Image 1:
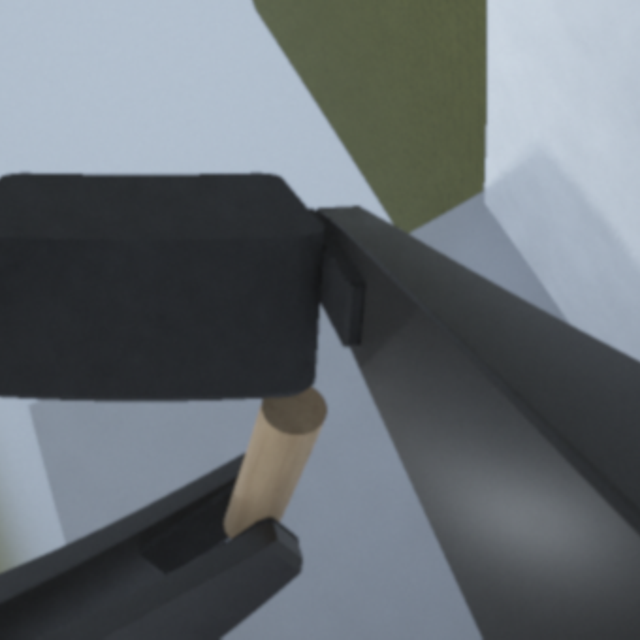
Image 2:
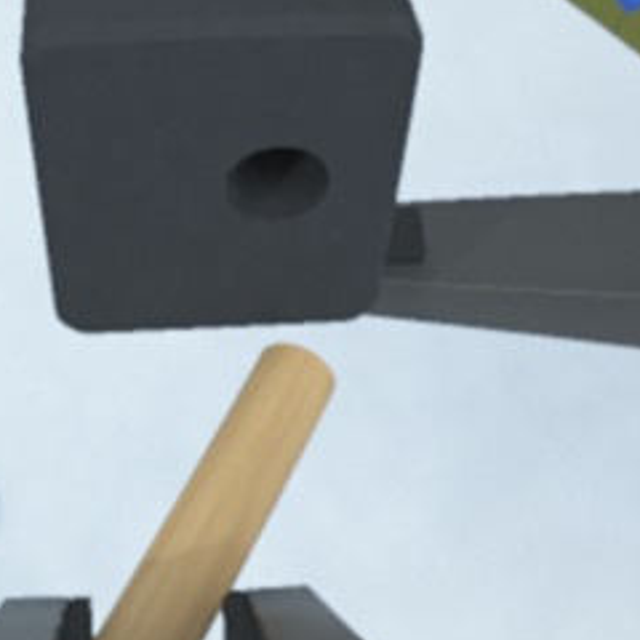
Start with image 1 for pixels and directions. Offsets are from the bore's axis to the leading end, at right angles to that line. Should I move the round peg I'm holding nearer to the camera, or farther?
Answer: I should move it farther.
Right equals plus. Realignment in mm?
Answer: -23 mm
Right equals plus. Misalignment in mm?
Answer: 23 mm
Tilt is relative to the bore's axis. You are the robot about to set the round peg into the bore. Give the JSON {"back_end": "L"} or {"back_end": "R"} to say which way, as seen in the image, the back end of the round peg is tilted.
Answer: {"back_end": "L"}
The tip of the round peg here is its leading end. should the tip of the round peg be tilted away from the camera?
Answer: yes
